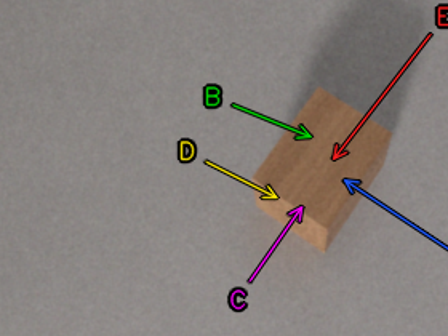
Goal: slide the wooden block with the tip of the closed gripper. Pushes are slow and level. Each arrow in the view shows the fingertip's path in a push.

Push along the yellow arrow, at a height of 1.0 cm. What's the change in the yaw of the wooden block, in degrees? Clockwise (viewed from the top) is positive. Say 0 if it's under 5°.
-43
